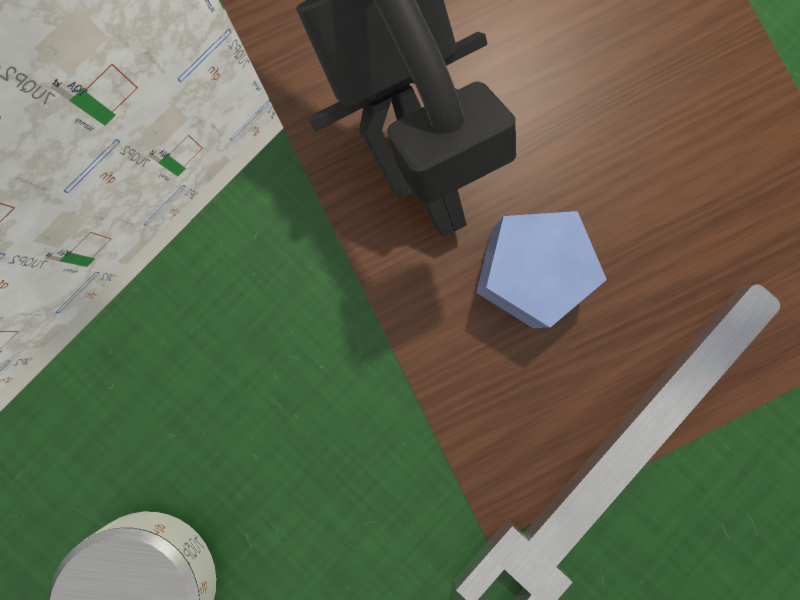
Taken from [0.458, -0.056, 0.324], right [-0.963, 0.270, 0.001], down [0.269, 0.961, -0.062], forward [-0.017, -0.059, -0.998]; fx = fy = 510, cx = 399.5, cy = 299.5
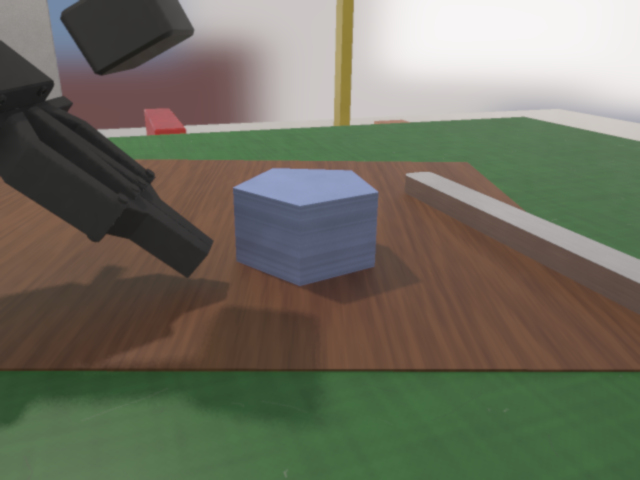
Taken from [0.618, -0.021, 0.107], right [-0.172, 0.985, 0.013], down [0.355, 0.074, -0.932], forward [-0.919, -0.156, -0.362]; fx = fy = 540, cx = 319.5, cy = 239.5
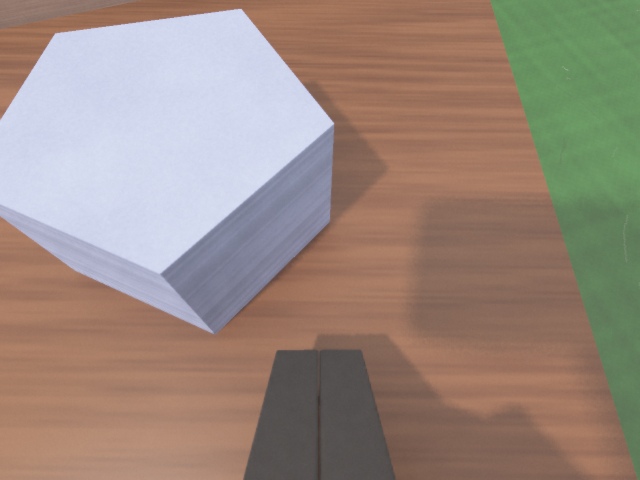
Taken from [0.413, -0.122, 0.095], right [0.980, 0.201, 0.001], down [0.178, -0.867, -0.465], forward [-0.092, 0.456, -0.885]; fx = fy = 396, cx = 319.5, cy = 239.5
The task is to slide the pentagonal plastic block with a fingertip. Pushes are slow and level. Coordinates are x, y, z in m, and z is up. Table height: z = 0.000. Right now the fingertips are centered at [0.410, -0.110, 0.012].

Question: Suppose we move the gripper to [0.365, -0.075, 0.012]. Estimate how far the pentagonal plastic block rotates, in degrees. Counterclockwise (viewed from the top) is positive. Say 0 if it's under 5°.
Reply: -28

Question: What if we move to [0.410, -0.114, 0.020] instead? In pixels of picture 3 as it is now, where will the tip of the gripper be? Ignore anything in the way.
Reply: [314, 397]
